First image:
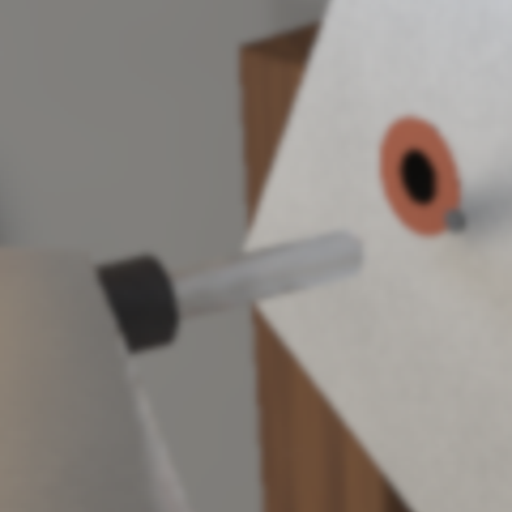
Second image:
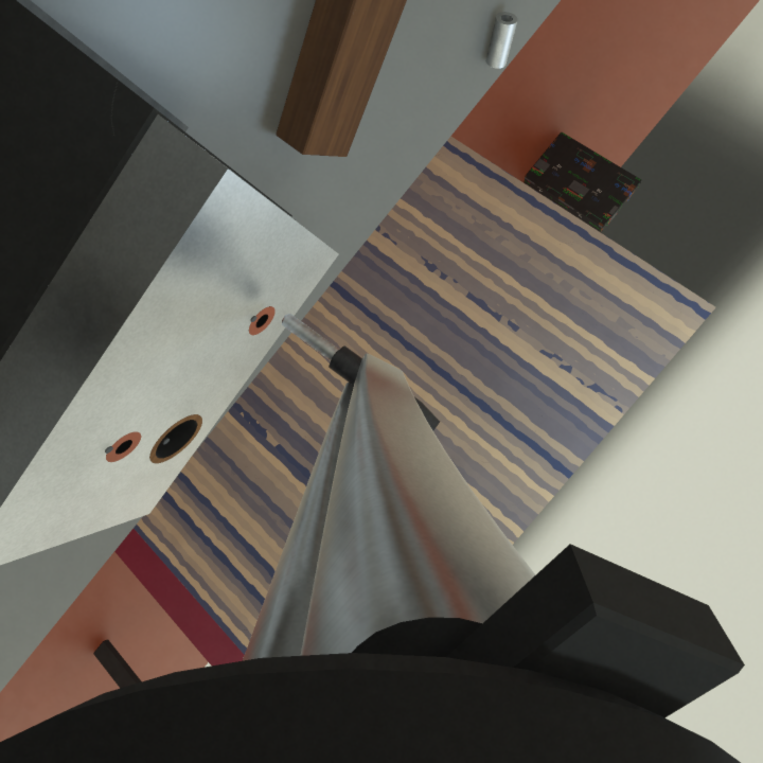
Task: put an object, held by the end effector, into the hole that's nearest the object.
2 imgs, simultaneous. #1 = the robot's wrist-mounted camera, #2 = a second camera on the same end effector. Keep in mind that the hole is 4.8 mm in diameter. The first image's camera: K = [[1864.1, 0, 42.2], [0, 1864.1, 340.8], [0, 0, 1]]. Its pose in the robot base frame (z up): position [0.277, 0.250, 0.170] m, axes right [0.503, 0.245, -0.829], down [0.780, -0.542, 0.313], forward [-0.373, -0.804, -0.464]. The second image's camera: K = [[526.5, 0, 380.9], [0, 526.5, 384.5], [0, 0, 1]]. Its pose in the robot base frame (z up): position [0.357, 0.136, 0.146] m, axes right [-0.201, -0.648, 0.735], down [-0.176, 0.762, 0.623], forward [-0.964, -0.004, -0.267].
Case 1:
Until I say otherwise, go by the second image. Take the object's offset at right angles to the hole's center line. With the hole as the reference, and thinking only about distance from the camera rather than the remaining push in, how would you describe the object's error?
Closer to the camera than the target

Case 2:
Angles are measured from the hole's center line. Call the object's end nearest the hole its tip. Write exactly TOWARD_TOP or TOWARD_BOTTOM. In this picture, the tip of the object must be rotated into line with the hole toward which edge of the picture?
TOWARD_TOP

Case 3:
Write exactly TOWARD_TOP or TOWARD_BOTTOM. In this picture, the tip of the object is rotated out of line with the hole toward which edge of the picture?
TOWARD_BOTTOM

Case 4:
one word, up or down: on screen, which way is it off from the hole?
up

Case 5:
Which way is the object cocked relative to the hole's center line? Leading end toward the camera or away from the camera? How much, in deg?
Toward, 5 degrees

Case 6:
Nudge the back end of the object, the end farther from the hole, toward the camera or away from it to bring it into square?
Toward the camera
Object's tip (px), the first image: (354, 251)
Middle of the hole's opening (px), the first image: (418, 176)
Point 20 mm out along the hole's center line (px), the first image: (213, 235)
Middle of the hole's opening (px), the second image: (262, 320)
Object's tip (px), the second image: (285, 318)
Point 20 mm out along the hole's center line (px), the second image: (314, 365)
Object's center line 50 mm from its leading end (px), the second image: (433, 427)
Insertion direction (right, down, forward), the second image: [-0.76, -0.63, 0.19]
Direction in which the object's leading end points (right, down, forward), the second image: [-0.80, -0.59, 0.11]
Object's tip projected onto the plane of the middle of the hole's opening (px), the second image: (269, 305)
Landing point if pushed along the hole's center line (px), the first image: (411, 234)

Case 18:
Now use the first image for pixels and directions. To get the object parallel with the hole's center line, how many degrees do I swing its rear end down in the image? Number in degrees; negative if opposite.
3

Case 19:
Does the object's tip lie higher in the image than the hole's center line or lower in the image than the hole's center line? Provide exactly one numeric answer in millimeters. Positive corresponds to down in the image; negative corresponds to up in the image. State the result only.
4.3

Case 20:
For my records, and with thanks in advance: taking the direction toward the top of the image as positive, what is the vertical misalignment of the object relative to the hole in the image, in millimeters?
-4.3 mm
